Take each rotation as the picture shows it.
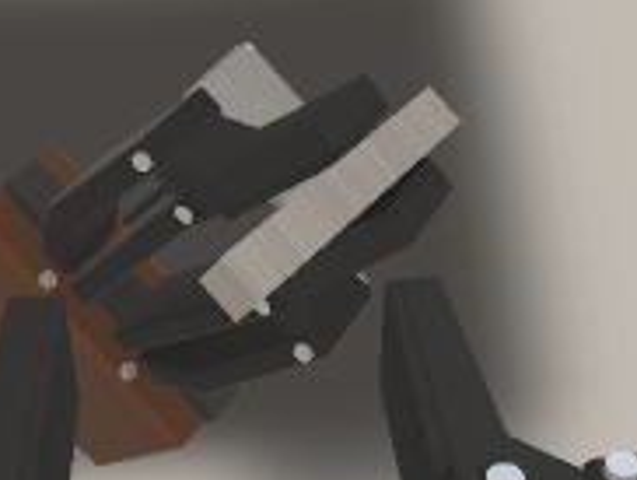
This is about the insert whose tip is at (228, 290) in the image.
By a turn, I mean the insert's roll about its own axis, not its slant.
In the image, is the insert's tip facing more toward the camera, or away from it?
toward
